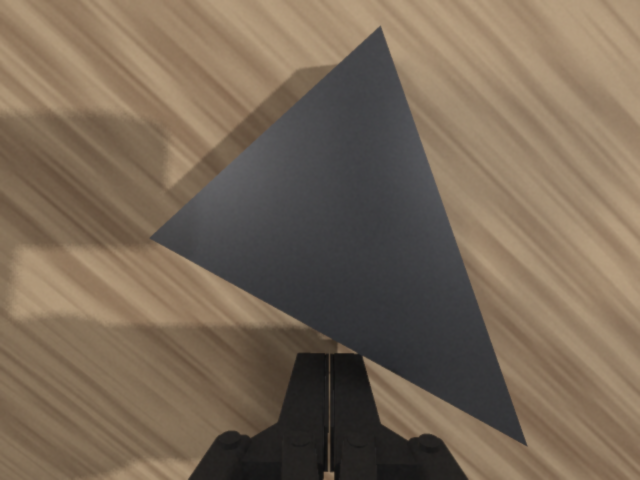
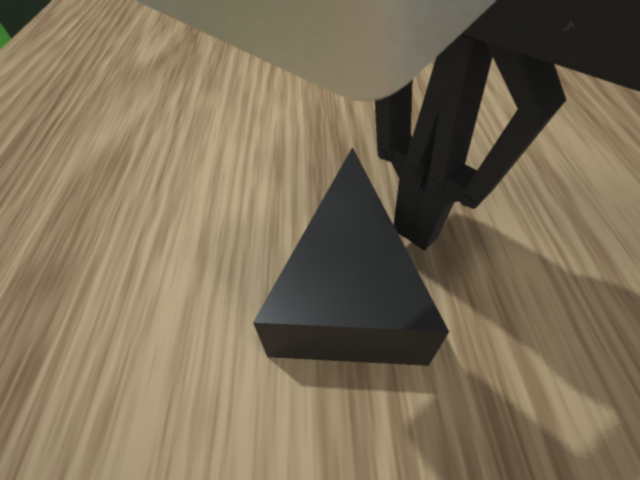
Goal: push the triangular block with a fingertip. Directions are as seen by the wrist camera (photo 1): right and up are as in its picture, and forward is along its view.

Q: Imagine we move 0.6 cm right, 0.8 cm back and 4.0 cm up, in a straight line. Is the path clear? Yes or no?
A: No

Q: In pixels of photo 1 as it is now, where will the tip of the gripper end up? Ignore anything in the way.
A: (349, 247)
